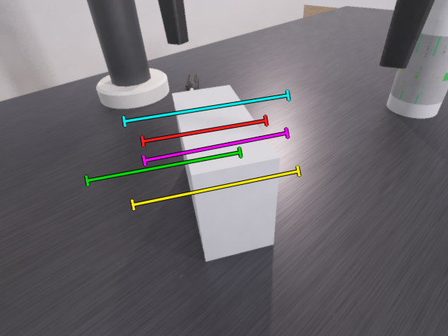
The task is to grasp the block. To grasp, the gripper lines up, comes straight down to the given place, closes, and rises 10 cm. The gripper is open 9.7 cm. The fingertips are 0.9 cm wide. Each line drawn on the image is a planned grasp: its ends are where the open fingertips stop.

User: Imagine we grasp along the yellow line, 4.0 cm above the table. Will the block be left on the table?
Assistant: No.
